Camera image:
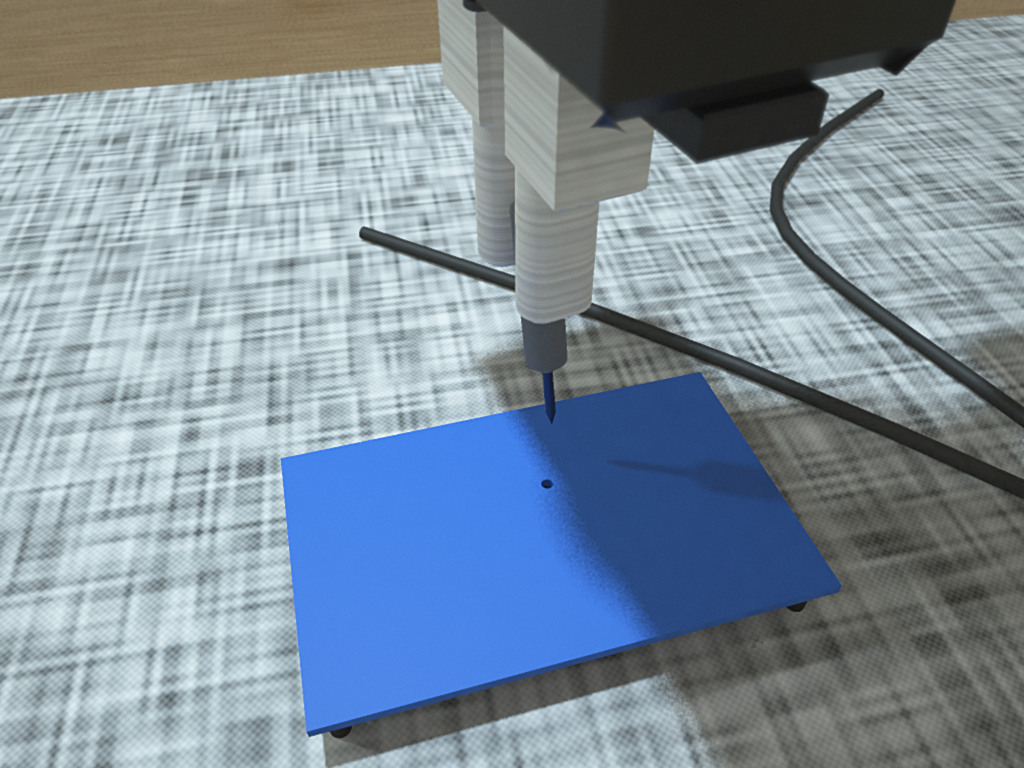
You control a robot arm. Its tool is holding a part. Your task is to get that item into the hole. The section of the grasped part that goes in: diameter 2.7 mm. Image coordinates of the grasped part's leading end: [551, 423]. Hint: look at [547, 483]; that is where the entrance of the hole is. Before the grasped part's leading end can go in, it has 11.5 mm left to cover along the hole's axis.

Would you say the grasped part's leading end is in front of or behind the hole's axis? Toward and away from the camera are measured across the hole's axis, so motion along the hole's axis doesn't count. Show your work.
Bottom at [551, 423], hole at [547, 483]
Gap along the axis ≈ 11.5 mm
Pushed straight in, it lands at [550, 452]
Its miss has a component of 31.5 px away from the viewer
Scale that way ≈ 2.89 px/mm
Offset = 31.5 / 2.89 = 10.9 mm
=> behind

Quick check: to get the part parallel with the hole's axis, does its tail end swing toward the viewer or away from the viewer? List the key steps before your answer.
Bottom at [551, 423]
20 mm back along its center line: [546, 364]
If it were straight, that would be at [554, 367]
The difference has a component of 2.8 px away from the viewer
At about 2.78 px/mm, that's 2.8 / 2.78 = 1.0 mm
Its tail end leans asin(1.0 / 20) = 3° that way, so its bottom points toward the viewer
=> toward

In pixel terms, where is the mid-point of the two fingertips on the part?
[532, 281]

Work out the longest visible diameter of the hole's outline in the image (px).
12

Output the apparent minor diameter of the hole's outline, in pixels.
9

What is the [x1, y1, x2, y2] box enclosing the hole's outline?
[541, 479, 553, 488]

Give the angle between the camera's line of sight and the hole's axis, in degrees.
39
